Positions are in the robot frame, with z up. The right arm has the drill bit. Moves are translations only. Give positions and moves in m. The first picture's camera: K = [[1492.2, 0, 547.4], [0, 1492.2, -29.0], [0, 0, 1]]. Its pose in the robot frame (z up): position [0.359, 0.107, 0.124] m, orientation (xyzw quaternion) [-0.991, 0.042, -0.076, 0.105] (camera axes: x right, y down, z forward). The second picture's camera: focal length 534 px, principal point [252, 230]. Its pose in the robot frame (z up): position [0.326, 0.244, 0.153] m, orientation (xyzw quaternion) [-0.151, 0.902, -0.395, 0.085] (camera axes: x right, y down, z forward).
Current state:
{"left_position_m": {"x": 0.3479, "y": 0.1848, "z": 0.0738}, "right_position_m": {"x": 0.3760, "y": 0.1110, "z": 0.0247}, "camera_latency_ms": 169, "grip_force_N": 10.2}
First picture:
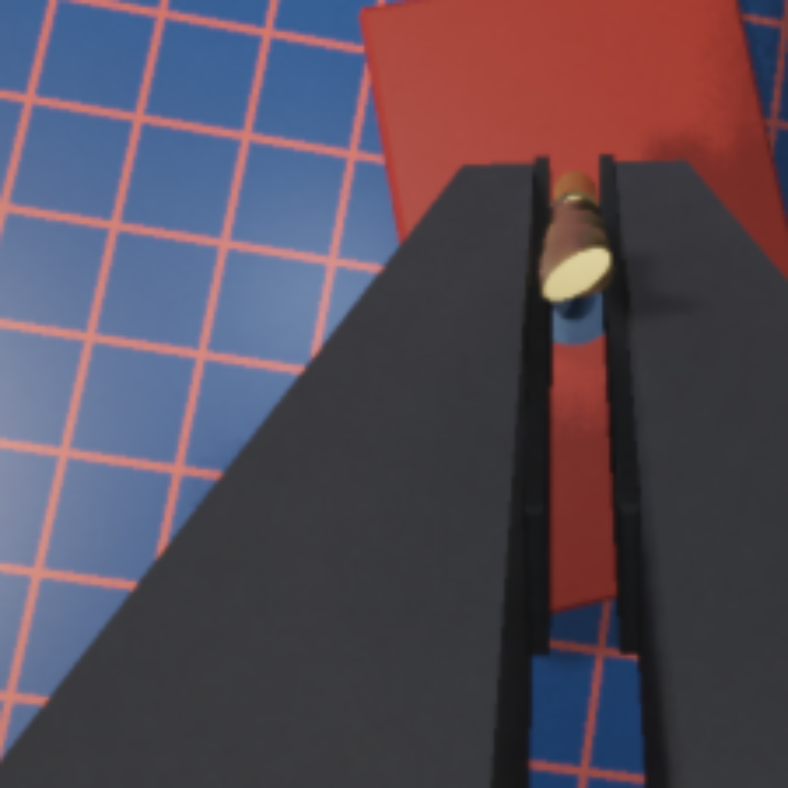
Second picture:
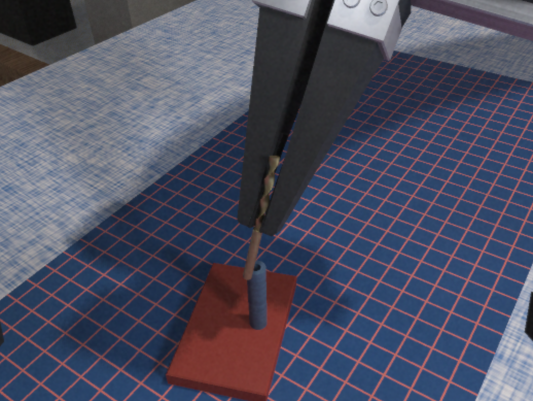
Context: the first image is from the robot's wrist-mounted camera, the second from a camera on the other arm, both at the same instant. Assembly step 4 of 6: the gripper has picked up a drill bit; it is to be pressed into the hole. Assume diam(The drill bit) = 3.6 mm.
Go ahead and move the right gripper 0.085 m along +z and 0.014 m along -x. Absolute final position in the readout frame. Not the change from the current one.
{"x": 0.3620, "y": 0.1110, "z": 0.1097}

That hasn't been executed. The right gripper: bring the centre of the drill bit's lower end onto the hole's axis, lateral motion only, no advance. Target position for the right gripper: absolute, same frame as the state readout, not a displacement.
{"x": 0.3754, "y": 0.1025, "z": 0.0247}

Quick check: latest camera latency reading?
169 ms
